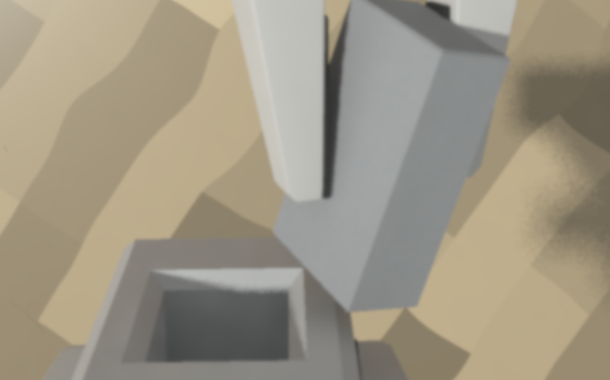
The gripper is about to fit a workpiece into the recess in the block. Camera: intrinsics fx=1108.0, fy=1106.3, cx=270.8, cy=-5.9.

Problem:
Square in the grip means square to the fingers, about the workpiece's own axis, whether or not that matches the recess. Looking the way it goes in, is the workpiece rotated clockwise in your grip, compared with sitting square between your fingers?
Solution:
No

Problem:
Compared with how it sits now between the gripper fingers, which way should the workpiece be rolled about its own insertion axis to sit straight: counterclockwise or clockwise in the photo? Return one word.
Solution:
clockwise

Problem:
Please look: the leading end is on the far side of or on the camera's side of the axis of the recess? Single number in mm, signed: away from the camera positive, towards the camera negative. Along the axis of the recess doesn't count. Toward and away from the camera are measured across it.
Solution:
2.5

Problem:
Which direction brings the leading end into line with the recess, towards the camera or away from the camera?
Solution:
Towards

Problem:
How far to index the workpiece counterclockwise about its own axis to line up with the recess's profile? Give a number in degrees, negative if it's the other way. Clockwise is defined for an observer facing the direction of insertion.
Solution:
-34

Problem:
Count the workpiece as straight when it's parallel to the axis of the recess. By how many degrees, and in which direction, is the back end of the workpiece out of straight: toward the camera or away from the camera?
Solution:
7°, toward the camera

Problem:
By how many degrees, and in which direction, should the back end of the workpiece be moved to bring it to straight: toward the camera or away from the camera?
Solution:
7°, away from the camera

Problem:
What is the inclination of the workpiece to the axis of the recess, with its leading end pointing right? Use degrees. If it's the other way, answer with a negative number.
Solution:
-18

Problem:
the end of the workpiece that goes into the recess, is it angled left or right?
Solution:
left

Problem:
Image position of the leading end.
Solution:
x=342, y=270

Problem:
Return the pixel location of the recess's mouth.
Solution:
x=220, y=310

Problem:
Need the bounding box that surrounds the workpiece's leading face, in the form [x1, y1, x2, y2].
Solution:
[271, 232, 416, 314]

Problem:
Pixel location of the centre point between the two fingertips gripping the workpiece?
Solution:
x=379, y=184

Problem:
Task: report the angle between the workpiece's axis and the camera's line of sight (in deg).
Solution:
64 degrees

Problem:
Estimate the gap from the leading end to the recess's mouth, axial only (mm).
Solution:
3.8 mm

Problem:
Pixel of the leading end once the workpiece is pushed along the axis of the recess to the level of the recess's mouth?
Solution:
x=342, y=300

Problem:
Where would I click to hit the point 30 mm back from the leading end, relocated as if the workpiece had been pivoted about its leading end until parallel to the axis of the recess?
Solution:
x=338, y=30

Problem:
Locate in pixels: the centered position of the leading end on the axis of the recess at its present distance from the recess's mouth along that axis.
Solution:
x=220, y=280
